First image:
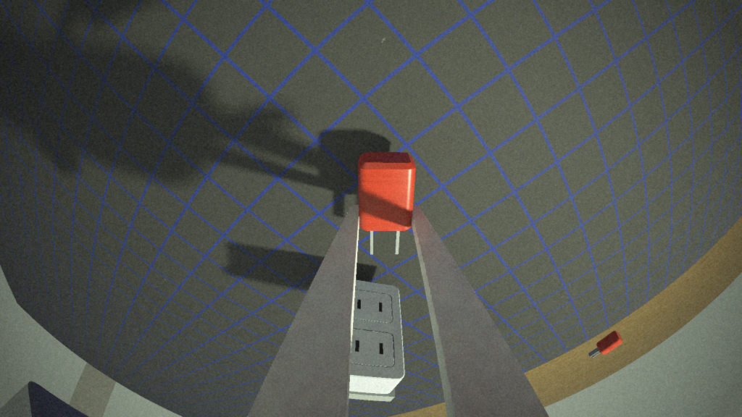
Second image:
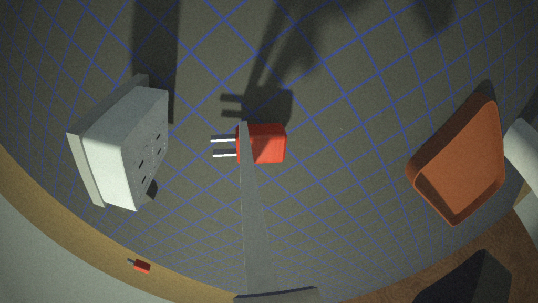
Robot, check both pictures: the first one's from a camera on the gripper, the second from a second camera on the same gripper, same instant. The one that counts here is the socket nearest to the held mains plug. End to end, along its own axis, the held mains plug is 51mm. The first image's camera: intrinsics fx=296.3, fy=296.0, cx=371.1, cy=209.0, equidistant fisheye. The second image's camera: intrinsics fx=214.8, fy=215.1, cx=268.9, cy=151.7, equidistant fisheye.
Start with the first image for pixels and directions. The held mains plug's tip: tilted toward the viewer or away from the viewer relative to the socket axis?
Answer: Toward
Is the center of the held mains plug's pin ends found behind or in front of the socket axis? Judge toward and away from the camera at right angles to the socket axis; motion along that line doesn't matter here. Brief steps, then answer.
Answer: The first image: tip at (384, 251), socket at (369, 305)
The second image: tip at (211, 145), socket at (158, 144)
Let g be the gap along the axis, d the offset away from the first image's camera, and s the offset to the right in the first image
s ≈ -3.2 mm
In the first image it looks 28.7 mm out along the axis: 0.61 g + 0.79 d + 0.01 s = 28.7
In the second image it looks 36.2 mm out along the axis: 0.95 g + 0.29 d + 0.14 s = 36.2
Solving: g = 35.9 mm, d = 8.6 mm
So: Behind
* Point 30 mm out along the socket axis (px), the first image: (382, 272)
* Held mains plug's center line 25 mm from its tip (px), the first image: (385, 208)
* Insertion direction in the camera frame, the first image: [-0.22, 0.79, 0.57]
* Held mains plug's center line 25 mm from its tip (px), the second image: (247, 144)
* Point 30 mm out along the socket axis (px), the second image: (200, 153)
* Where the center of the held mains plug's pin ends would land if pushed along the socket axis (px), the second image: (163, 135)
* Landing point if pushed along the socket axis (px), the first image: (368, 293)
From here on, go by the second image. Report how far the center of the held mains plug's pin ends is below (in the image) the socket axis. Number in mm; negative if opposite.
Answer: -6.3
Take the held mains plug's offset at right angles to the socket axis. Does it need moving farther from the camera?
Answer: No.
